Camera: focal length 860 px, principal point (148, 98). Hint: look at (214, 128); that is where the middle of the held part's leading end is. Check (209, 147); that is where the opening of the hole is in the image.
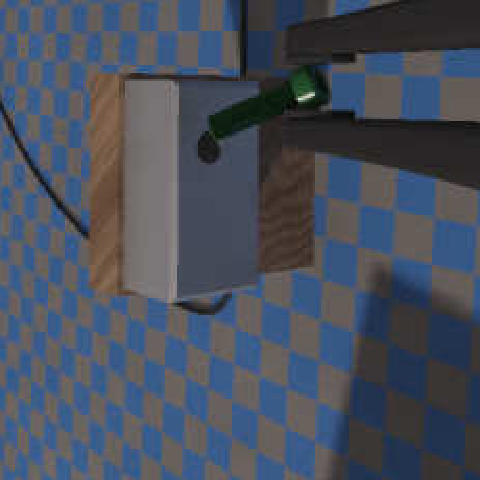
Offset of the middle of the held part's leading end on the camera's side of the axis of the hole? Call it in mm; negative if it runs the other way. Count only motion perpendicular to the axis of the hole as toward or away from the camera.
4
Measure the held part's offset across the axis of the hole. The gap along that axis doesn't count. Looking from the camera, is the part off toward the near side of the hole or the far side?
Near side
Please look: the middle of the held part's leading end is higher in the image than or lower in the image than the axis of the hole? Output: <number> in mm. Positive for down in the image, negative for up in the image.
-4
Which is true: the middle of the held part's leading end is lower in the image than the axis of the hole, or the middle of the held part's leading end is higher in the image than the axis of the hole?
higher
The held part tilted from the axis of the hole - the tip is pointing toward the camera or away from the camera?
toward
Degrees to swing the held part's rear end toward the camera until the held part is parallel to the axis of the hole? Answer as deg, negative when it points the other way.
19
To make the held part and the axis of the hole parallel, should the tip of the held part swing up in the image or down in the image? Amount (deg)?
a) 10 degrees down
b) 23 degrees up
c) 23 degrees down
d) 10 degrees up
b
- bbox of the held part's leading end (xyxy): [206, 115, 221, 140]
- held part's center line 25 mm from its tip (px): (316, 84)
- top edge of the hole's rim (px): (210, 130)
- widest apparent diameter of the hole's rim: 33 px
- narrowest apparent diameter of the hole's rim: 25 px
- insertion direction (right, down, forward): [-0.60, 0.00, 0.80]
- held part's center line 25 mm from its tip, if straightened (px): (299, 132)
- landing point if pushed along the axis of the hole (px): (198, 127)
